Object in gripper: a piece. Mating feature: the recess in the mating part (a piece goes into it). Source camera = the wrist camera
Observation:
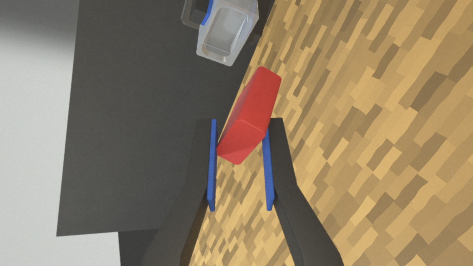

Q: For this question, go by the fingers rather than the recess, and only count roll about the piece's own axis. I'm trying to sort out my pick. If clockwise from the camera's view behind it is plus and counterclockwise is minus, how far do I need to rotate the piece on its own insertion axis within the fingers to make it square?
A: -26°

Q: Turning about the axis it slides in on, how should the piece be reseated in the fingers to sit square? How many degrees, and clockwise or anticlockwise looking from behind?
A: 26 degrees anticlockwise

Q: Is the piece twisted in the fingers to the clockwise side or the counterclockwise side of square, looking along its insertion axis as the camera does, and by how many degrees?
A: the clockwise side, 26 degrees

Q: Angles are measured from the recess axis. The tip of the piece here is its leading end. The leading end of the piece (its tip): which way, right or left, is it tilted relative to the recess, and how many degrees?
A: Right, 16°

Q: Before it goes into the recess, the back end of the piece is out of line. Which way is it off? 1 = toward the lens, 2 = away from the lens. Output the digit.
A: 1

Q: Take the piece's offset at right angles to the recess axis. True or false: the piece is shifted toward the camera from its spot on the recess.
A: False

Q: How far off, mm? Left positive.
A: -14 mm

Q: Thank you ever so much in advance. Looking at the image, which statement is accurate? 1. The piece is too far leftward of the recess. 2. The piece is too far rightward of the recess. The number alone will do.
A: 2
